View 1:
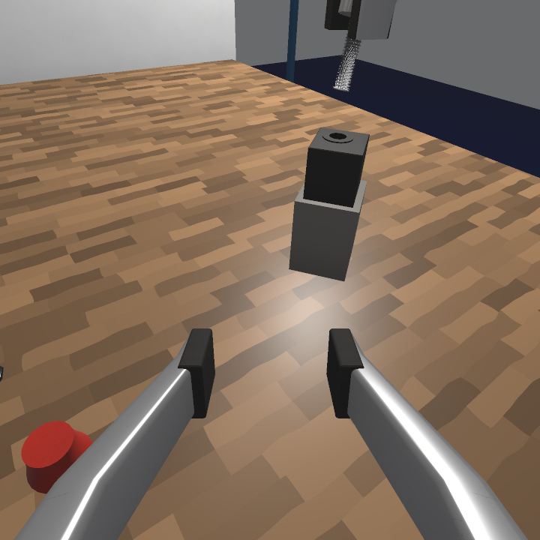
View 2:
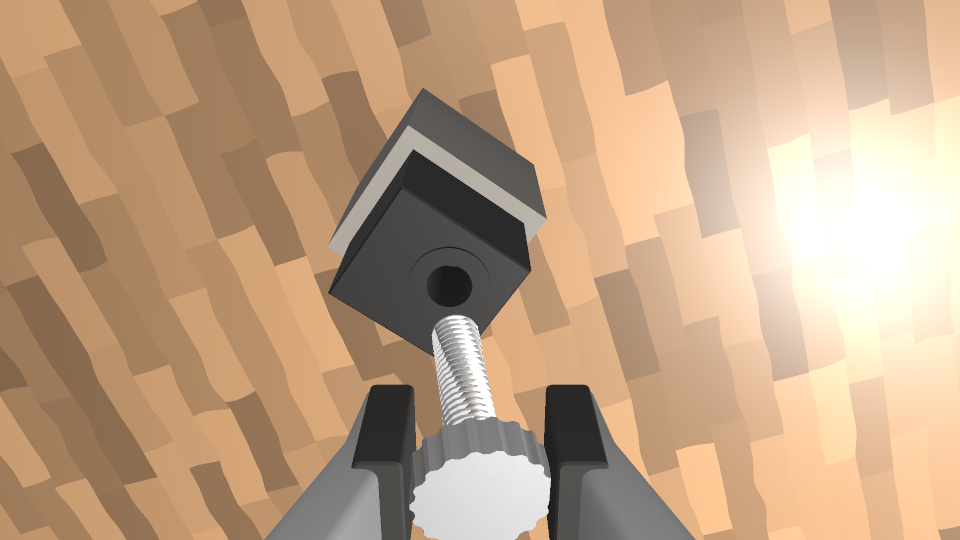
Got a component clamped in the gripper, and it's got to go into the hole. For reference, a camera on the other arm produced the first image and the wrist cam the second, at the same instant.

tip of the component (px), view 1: [340, 90]
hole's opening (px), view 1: [338, 136]
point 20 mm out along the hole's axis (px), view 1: [342, 108]
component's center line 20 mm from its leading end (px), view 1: [348, 58]
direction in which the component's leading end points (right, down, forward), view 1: [-0.18, 0.85, 0.49]
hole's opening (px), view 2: [449, 286]
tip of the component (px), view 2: [454, 331]
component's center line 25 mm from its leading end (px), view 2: [466, 401]
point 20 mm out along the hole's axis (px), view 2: [446, 316]
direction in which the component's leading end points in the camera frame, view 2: [-0.13, -0.56, 0.82]
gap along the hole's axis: 32.3 mm
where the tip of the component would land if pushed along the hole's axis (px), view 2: [458, 280]
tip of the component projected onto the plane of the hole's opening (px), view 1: [334, 135]
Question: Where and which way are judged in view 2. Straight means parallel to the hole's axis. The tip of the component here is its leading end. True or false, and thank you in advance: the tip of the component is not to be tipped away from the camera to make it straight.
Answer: False
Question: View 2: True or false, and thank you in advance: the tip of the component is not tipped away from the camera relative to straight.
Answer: True
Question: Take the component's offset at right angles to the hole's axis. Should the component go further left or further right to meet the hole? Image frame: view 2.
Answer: left
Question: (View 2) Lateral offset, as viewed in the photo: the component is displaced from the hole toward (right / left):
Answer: Right
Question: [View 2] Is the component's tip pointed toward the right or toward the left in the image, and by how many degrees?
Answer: Toward the left, 8.3°
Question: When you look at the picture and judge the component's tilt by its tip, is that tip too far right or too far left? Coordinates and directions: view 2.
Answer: The tip is too far left.
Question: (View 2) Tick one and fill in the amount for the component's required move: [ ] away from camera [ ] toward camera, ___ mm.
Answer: Away from camera, 1.9 mm
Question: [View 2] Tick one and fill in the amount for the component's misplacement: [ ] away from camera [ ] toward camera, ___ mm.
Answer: Toward camera, 1.9 mm
